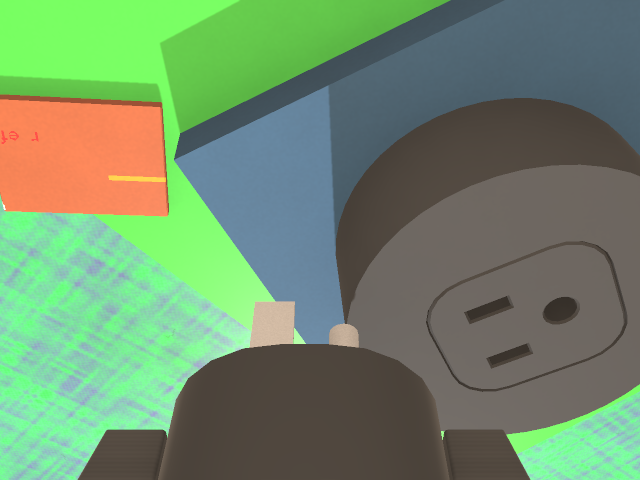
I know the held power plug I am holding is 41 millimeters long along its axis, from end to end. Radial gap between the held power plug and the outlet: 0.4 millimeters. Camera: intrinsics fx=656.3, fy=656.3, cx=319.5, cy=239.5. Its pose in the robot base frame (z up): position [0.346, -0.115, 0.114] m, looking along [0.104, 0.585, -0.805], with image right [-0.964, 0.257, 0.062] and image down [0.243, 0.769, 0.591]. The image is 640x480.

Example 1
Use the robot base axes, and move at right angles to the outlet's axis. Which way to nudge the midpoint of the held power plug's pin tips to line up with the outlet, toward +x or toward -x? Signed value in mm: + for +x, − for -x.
-36.3
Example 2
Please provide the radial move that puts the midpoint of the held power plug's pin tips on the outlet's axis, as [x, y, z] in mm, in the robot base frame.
[-36.3, 12.1, 0.0]
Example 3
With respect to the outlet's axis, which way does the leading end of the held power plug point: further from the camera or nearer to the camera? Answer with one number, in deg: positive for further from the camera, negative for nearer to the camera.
+1
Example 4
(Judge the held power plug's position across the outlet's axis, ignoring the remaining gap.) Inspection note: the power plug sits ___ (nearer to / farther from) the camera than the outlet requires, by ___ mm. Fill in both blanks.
Nearer to, 12.7 mm
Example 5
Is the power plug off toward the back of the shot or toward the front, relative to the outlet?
Toward the front
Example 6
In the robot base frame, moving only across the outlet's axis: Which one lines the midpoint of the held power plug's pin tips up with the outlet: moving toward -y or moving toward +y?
+y
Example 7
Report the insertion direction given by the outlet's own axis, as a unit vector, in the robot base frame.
[0.00, 0.00, -1.00]
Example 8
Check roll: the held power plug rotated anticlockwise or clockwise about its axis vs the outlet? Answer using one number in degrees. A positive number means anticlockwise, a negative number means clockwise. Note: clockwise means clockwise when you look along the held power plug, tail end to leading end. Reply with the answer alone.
-26
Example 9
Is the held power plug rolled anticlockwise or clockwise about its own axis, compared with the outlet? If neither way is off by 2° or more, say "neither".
clockwise
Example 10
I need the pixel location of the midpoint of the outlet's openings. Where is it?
[528, 323]
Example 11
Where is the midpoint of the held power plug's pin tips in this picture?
[307, 332]
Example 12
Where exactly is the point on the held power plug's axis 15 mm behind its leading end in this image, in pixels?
[306, 404]
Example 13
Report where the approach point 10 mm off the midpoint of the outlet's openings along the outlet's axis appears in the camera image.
[547, 366]
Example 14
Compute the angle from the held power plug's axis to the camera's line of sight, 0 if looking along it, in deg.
44
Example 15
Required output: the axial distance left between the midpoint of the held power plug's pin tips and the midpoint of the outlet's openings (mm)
2.3
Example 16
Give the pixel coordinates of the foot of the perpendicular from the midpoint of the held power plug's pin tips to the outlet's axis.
[532, 332]
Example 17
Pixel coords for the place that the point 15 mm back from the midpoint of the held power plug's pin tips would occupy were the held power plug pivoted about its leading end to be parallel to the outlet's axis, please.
[312, 404]
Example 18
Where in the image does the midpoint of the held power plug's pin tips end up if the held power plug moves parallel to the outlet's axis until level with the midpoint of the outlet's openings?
[307, 322]
